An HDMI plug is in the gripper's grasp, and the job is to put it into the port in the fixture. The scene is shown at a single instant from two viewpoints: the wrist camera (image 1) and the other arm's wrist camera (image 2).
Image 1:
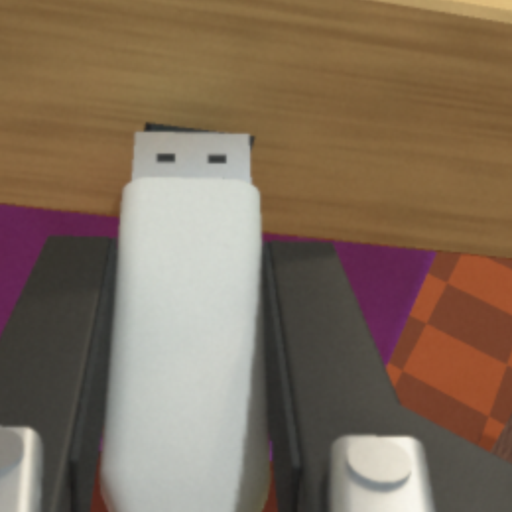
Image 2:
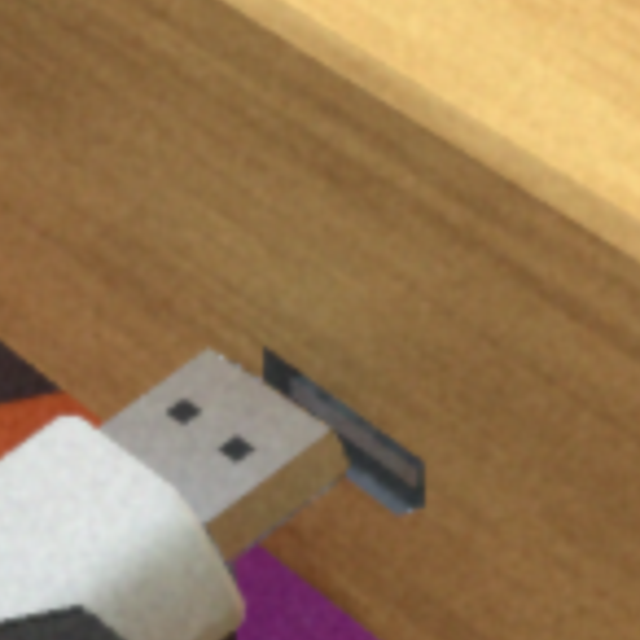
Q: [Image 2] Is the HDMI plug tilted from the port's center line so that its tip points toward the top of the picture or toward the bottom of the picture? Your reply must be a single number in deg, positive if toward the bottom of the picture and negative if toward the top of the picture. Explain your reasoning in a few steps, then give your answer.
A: Tip at [287, 415]
10 mm back along its center line: [143, 522]
If it were straight, that would be at [139, 484]
The difference has a component of 36.1 px toward the bottom of the picture
At about 18.53 px/mm, that's 36.1 / 18.53 = 1.9 mm
Its tail end leans asin(1.9 / 10) = 11° that way, so its tip points toward the top of the picture
Final answer: -11
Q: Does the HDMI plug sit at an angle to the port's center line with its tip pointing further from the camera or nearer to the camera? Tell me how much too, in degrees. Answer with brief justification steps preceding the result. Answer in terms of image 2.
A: If it were straight, the HDMI plug would be seen about 61° from end-on
It's seen about 76° from end-on
Its tail end leans 76 - 61 = 15° further from the camera, so its tip points nearer to the camera
Final answer: nearer, 15°
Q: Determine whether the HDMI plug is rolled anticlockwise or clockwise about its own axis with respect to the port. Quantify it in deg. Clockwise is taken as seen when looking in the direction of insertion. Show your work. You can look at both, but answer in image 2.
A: Across its tip, its midline runs from [271, 384] to [303, 445]
Matched to the port, that would run from [276, 388] to [298, 441]
So it's rolled about 13° anticlockwise
Final answer: anticlockwise, 13°
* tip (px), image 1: [192, 142]
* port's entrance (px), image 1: [196, 145]
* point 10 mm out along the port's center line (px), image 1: [207, 191]
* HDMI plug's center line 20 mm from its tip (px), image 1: [189, 282]
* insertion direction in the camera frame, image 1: [-0.11, -0.50, 0.86]
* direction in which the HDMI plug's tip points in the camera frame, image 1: [0.02, -0.74, 0.67]
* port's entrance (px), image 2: [342, 438]
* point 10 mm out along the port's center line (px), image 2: [197, 507]
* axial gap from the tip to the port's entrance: 2.7 mm
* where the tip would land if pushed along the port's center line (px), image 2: [325, 397]
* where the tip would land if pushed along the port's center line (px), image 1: [189, 131]
